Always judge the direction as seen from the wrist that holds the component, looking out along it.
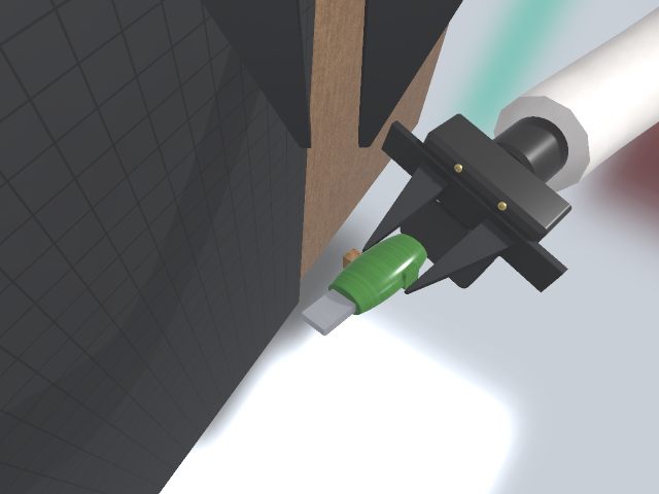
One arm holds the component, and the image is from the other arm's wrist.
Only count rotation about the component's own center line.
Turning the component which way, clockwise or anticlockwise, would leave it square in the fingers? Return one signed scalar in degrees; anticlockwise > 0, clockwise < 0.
21
